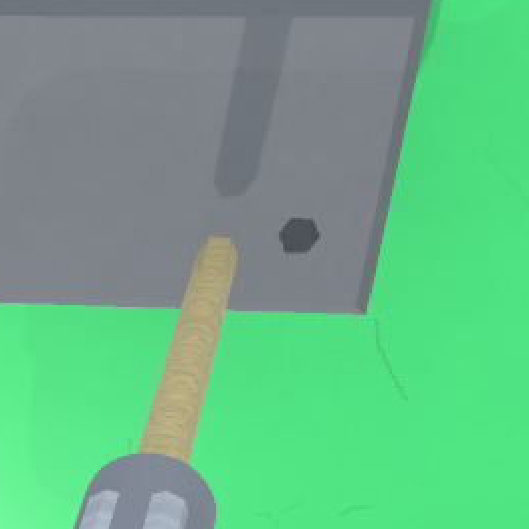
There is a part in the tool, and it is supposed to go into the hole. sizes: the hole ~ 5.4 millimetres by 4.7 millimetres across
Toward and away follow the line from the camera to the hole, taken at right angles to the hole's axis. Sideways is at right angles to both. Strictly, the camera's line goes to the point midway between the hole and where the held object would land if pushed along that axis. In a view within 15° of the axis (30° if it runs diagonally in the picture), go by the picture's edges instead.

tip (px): (218, 253)
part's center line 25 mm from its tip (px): (195, 337)
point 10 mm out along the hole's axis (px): (307, 266)
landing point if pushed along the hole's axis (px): (215, 234)

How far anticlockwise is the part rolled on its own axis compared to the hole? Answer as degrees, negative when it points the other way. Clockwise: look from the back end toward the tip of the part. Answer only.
0

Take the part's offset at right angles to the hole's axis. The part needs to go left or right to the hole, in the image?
Right

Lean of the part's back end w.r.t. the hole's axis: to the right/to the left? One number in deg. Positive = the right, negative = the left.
-9

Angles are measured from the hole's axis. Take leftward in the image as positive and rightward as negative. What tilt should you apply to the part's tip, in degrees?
9°
